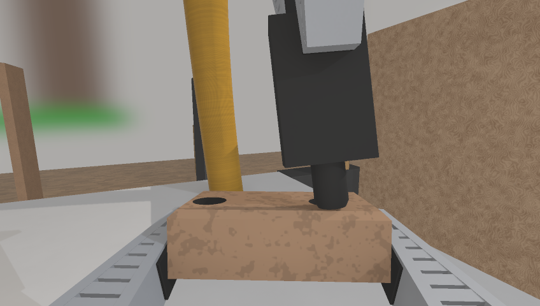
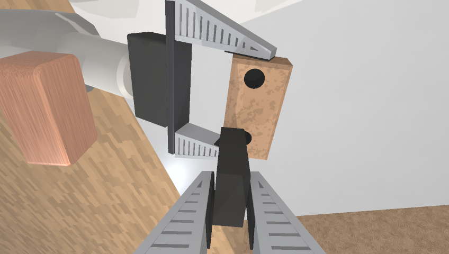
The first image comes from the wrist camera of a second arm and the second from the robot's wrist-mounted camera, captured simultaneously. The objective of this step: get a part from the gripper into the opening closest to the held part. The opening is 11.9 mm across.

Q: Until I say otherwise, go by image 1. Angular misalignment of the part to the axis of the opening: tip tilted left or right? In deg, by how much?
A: right, 7°
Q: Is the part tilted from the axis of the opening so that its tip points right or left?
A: right
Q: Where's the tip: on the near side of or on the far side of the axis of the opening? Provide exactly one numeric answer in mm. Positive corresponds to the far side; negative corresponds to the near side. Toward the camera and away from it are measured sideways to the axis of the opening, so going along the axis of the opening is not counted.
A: -7.9
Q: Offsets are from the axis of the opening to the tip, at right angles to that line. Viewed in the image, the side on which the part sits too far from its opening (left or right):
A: Right
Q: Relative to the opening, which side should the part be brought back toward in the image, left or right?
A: Left
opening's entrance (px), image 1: (325, 201)
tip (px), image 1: (332, 205)
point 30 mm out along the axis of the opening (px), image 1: (326, 116)
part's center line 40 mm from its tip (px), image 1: (318, 81)
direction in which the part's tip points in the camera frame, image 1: [0.11, 0.99, 0.02]
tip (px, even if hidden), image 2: (230, 138)
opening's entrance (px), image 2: (242, 138)
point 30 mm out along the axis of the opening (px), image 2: (243, 168)
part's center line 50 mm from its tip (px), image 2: (230, 187)
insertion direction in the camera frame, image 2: [0.06, -0.50, 0.86]
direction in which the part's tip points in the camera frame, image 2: [0.03, -0.41, 0.91]
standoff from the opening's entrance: 0.6 mm
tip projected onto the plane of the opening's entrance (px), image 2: (230, 137)
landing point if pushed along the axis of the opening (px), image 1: (331, 207)
